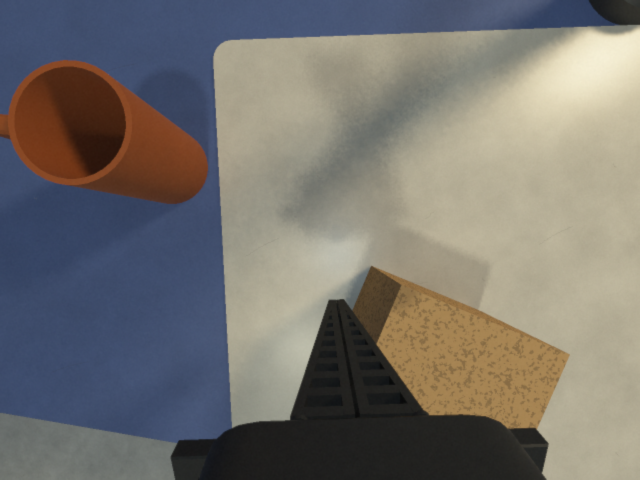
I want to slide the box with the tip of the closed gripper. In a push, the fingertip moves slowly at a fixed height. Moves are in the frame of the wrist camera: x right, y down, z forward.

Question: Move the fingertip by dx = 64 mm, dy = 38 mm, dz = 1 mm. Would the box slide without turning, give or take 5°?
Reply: Yes.

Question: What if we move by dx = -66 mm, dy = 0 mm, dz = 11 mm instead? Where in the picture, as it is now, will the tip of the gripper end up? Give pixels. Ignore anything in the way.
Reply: [237, 301]

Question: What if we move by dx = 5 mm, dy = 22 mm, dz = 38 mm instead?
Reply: [339, 321]

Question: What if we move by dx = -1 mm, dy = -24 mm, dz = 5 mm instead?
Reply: [334, 266]

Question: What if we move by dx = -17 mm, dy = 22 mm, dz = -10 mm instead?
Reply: [309, 345]
